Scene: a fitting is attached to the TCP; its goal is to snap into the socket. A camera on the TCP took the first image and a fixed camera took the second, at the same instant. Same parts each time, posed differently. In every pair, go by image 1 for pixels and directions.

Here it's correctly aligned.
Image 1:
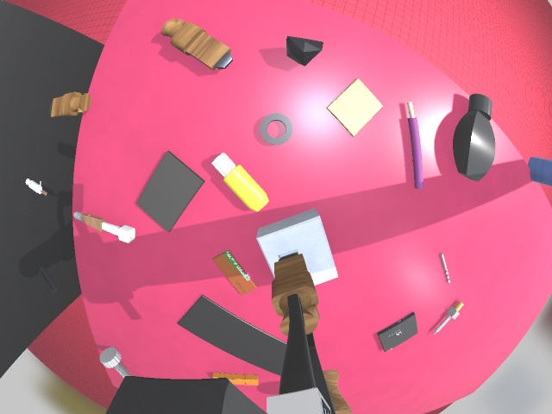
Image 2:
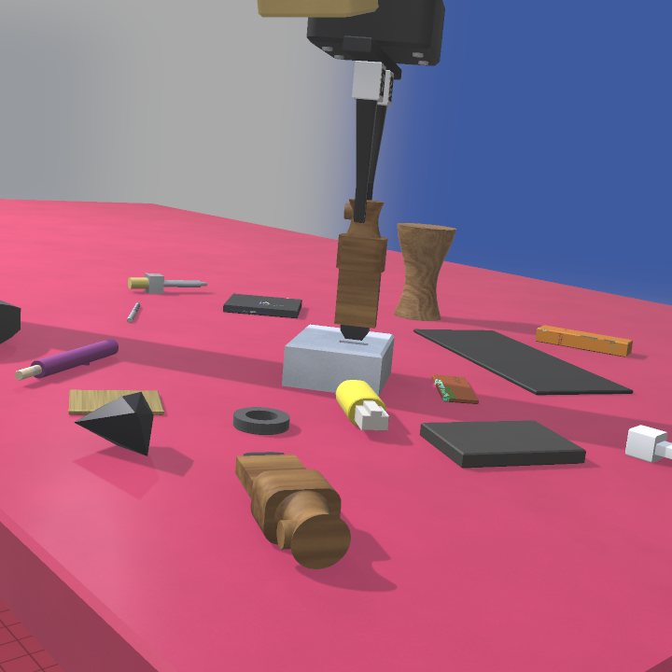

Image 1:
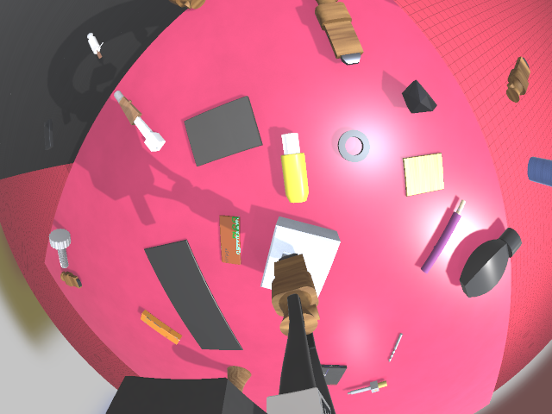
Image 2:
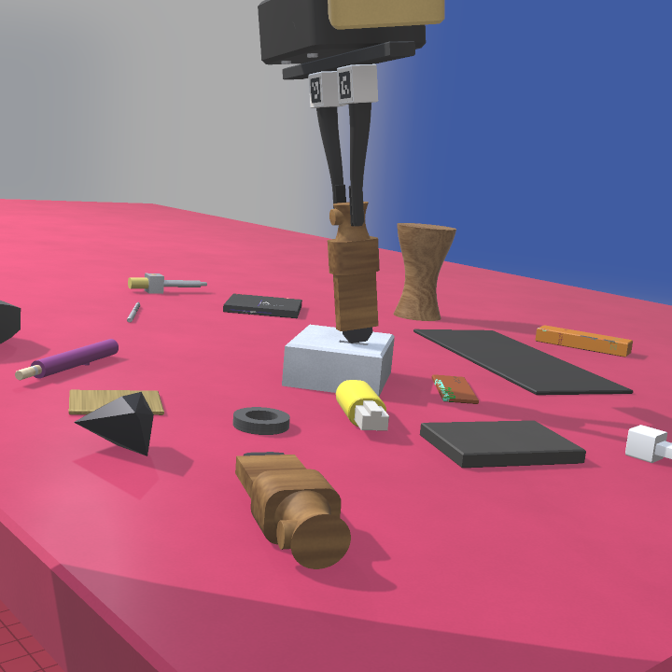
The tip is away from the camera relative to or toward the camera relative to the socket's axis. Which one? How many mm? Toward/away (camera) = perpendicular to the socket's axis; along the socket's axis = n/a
Toward, 0.4 mm

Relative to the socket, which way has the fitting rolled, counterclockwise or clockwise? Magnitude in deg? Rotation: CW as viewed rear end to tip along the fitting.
Counterclockwise, 32 deg

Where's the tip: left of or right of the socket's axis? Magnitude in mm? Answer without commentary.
Left, 2.2 mm

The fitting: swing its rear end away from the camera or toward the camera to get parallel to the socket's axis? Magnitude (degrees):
Away, 1 deg

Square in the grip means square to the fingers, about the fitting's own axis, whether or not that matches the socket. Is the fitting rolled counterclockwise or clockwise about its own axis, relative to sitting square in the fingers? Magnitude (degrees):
Clockwise, 2 deg

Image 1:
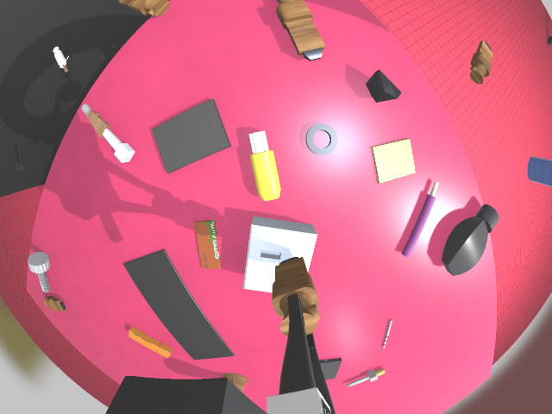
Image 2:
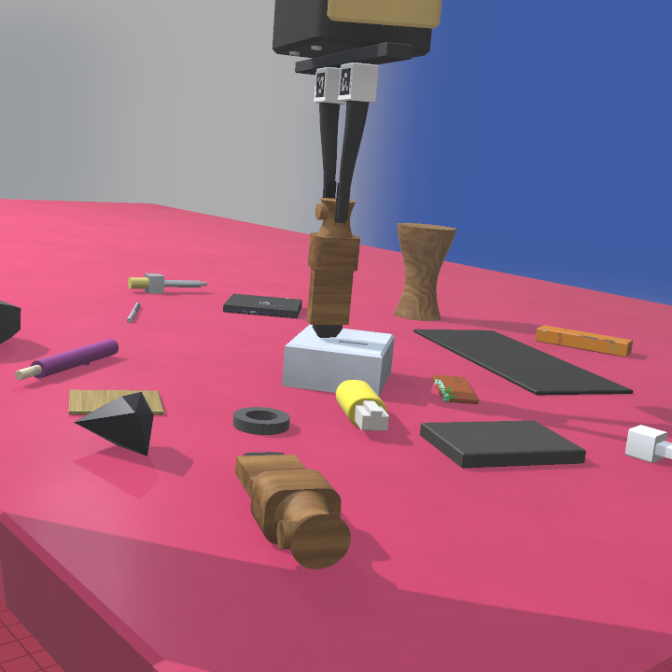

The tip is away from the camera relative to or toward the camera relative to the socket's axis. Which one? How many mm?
Away, 5.0 mm

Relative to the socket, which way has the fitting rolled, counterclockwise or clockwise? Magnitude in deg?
Counterclockwise, 30 deg

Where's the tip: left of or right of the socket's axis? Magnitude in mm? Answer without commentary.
Right, 14.0 mm

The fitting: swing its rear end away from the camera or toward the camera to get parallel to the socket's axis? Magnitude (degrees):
Away, 2 deg

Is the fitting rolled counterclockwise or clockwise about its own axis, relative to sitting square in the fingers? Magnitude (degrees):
0 deg

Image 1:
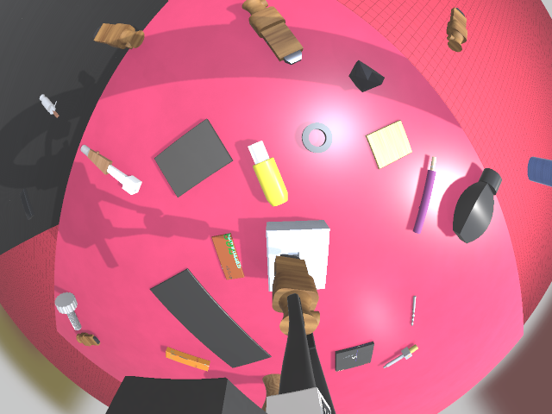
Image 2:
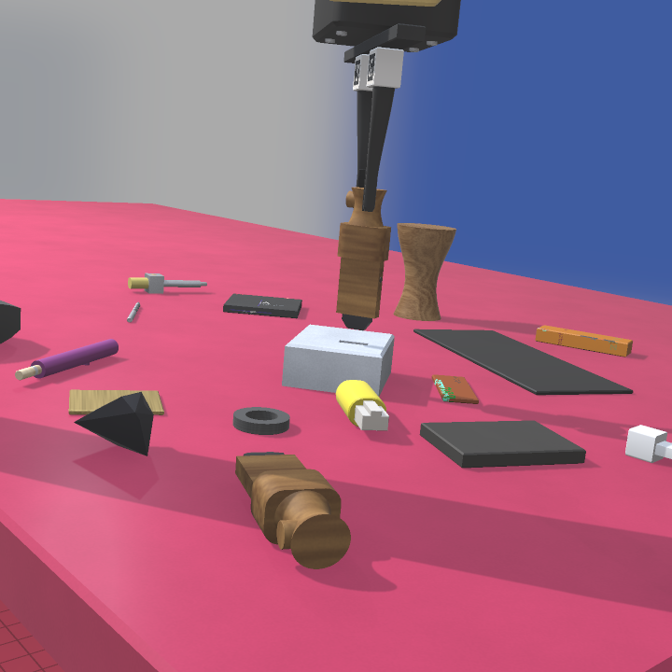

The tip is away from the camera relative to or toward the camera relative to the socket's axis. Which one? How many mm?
Toward, 3.8 mm

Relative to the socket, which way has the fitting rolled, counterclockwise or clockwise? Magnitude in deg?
Clockwise, 12 deg

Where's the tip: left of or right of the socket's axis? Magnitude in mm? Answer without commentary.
Left, 0.6 mm

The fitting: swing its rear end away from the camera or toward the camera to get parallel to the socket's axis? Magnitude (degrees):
0 deg

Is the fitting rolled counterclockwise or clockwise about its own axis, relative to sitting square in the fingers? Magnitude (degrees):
Clockwise, 32 deg

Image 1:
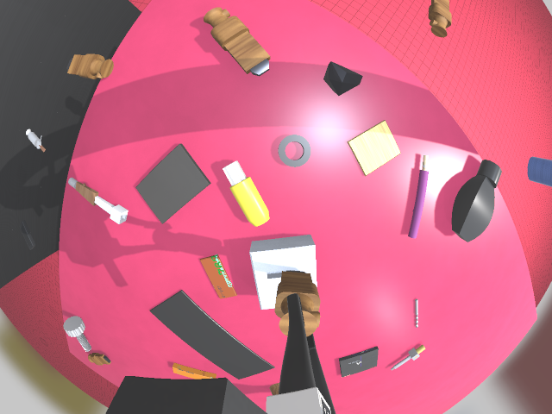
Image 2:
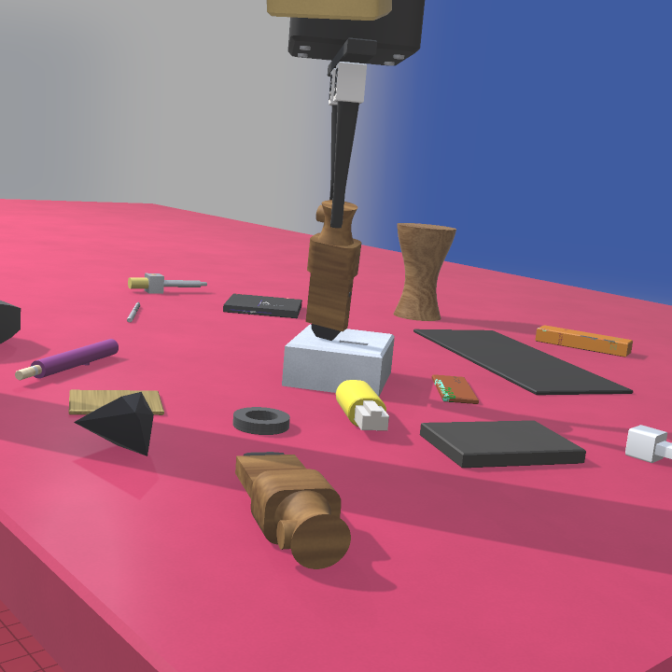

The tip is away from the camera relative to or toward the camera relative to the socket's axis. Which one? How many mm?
Toward, 0.8 mm

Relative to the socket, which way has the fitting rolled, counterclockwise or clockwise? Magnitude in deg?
Clockwise, 12 deg

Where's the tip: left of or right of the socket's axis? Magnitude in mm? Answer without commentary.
Right, 15.1 mm

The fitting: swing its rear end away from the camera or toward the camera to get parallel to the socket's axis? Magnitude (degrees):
Away, 12 deg

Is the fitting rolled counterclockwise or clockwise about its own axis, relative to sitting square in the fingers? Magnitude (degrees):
Clockwise, 25 deg

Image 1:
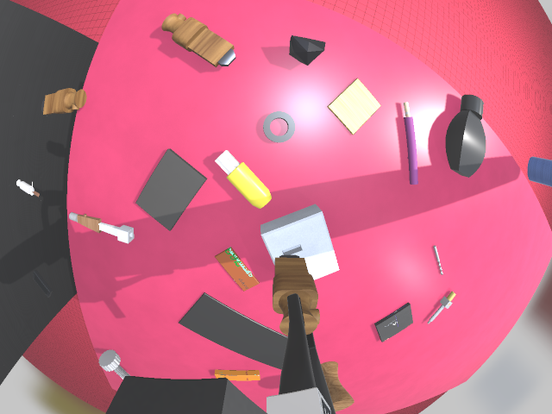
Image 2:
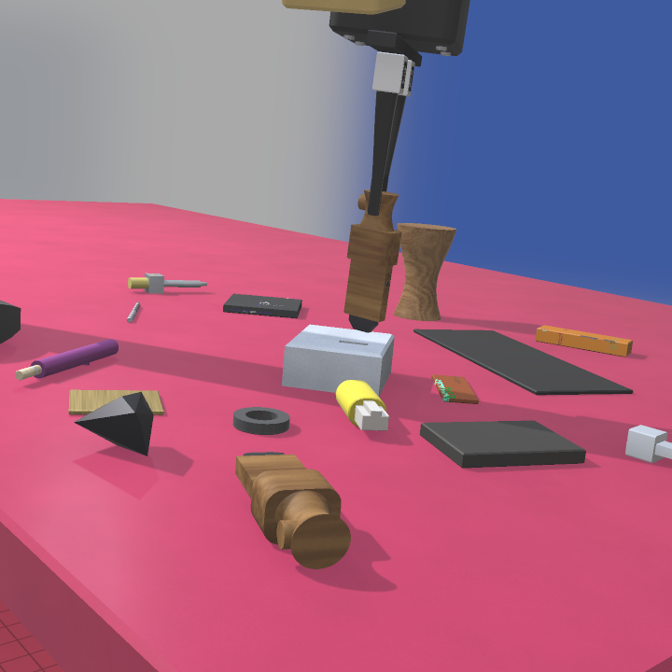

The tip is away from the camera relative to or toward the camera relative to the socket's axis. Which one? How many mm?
Away, 0.2 mm

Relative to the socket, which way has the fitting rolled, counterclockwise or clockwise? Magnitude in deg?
Clockwise, 22 deg

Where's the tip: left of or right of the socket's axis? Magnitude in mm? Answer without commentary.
Left, 3.9 mm

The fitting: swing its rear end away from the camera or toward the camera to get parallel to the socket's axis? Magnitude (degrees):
Away, 2 deg

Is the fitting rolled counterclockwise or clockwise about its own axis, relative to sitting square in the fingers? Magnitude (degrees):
Clockwise, 22 deg
